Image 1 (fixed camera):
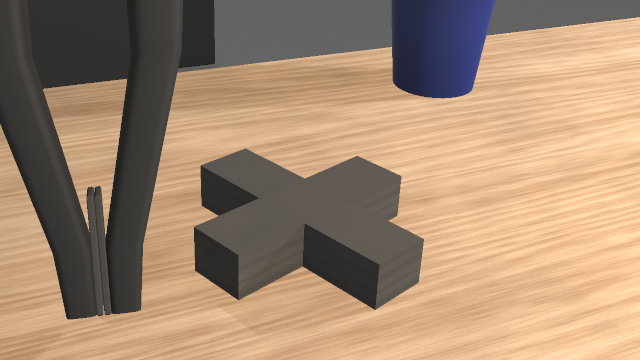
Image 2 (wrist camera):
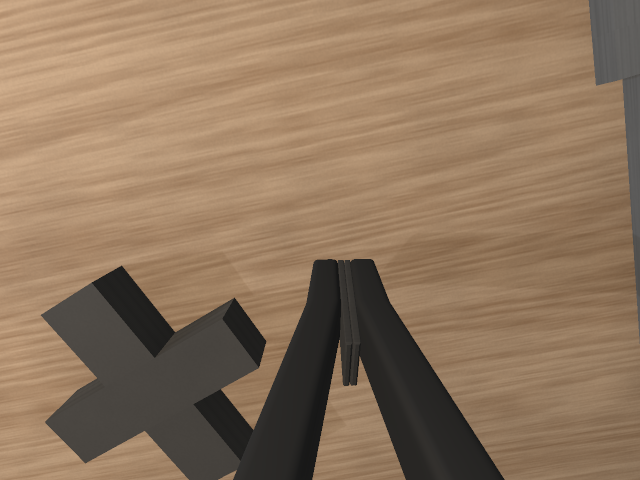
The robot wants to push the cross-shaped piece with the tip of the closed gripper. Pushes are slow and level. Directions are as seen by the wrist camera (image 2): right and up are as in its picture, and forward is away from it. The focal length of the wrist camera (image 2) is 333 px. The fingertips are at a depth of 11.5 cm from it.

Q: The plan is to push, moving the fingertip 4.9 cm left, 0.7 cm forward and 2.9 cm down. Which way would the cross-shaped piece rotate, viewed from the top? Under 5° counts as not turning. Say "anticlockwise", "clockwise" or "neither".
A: neither

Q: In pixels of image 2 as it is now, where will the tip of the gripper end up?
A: [208, 356]

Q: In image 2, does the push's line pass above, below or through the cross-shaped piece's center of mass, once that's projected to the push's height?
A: Through it
